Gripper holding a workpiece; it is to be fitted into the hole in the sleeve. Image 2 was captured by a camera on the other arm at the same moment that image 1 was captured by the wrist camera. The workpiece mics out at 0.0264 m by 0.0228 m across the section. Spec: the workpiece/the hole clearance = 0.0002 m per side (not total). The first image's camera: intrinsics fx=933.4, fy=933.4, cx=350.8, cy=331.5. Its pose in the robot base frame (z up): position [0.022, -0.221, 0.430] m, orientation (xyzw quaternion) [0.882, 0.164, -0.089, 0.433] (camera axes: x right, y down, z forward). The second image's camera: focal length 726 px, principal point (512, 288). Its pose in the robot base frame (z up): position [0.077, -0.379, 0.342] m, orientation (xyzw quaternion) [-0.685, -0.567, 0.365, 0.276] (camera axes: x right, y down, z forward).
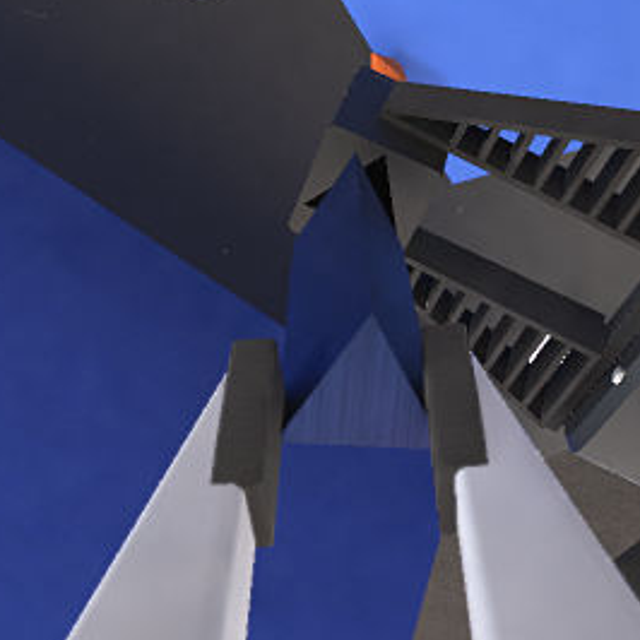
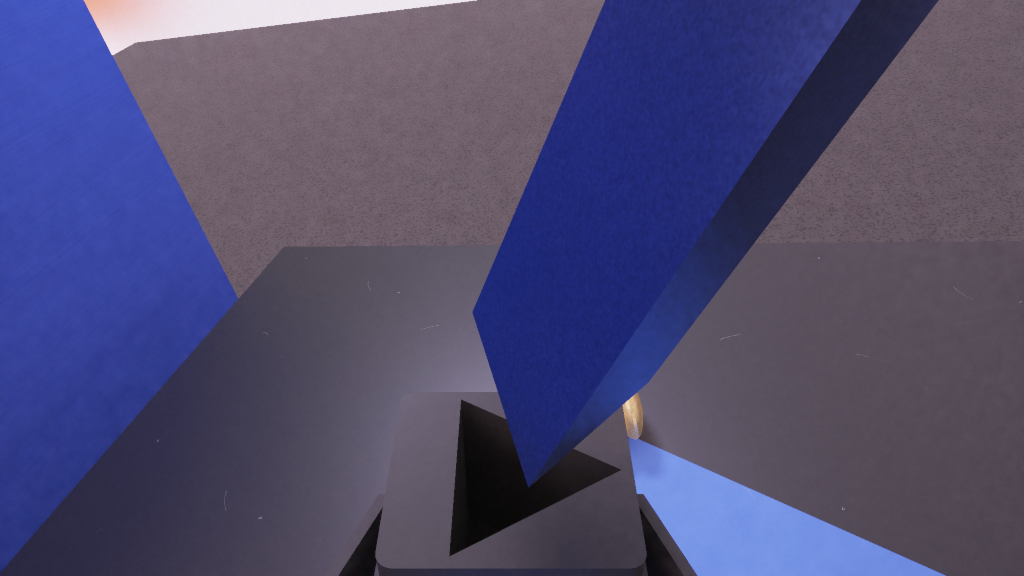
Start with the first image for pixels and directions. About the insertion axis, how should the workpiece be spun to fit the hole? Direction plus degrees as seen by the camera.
CW 18°

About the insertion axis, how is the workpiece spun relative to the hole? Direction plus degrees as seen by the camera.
CCW 18°

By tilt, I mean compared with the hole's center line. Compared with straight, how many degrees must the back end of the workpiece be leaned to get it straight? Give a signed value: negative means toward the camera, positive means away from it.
+18°

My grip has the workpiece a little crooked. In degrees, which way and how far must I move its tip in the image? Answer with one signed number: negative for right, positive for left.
-8°

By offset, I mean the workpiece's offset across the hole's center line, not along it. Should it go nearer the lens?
No

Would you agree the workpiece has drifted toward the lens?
Yes
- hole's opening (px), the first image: (362, 202)
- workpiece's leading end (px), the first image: (350, 215)
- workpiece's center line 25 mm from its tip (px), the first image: (353, 253)
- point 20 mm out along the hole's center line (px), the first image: (344, 247)
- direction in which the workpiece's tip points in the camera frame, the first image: [-0.02, -0.44, 0.90]
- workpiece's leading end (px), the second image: (551, 388)
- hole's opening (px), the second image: (511, 469)
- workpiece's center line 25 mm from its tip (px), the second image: (632, 255)
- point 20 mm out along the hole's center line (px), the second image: (510, 367)
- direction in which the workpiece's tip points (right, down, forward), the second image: [-0.31, 0.67, 0.68]
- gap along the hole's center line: 14.3 mm
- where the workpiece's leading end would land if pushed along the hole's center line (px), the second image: (548, 459)
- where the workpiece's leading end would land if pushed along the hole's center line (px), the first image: (363, 183)
